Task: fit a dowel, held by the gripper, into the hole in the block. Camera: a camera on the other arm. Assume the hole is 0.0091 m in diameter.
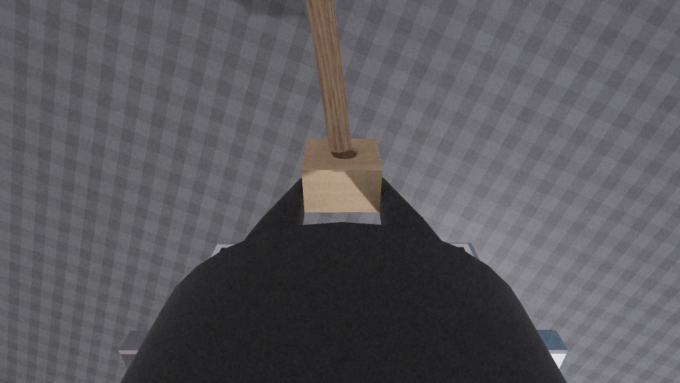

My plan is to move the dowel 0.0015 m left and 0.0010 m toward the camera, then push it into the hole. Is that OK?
Not yet. That move goes the wrong way. Tilt the dowel's rear end 7 degrees right, pivoting on its leading end. Shift the dowel 0.0015 m right and 0.0010 m toward the camera. Then slide it straight in.
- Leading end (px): [340, 150]
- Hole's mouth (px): [344, 152]
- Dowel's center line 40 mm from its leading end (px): [325, 41]
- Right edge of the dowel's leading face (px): [348, 149]
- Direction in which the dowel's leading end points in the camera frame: [0.12, 0.83, 0.55]

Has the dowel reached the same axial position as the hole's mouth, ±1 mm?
Yes
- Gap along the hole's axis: 0.0005 m
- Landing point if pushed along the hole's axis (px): [340, 151]
